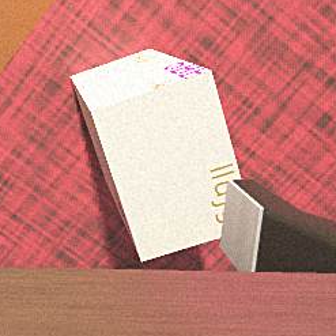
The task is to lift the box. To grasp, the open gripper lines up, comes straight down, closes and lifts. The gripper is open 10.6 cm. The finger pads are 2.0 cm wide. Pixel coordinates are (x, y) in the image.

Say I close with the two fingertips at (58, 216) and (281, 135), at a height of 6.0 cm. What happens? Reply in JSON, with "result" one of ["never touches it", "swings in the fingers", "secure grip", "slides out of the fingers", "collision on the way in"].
{"result": "secure grip"}
